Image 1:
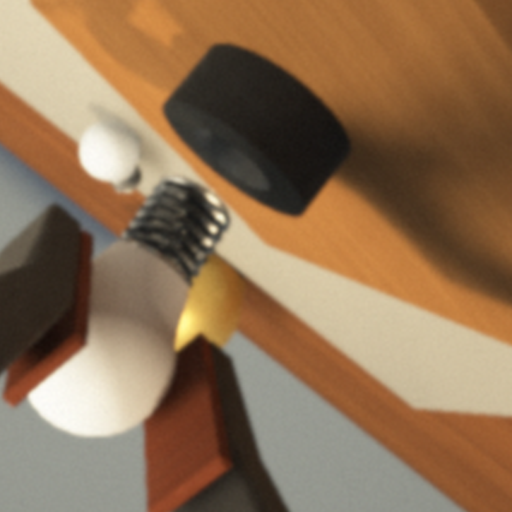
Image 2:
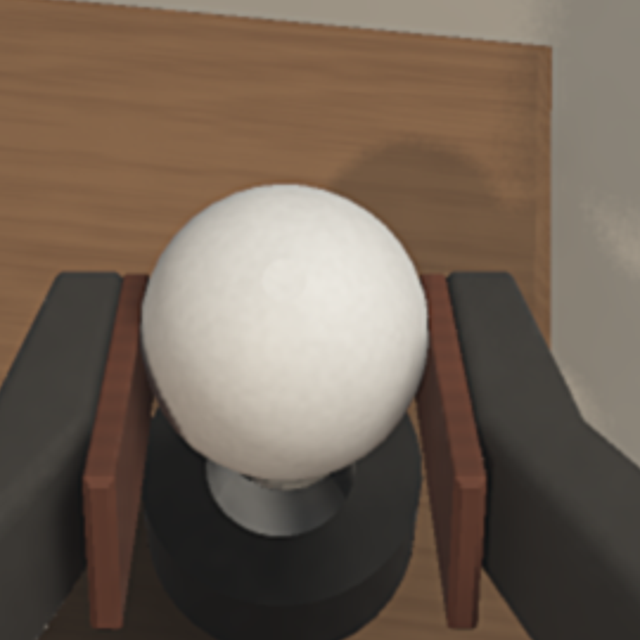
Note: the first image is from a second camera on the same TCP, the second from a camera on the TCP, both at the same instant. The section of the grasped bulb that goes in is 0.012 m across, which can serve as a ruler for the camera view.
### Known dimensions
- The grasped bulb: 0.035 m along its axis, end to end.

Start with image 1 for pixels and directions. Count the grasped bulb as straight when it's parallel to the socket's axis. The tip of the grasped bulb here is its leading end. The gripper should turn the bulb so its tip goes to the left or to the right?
So the tip goes to the right.

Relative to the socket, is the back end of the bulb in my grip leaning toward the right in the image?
Yes

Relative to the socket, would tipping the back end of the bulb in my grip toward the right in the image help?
No

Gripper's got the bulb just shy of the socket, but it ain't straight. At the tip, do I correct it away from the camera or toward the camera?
Toward

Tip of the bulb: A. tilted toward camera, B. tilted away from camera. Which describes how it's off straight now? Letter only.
B
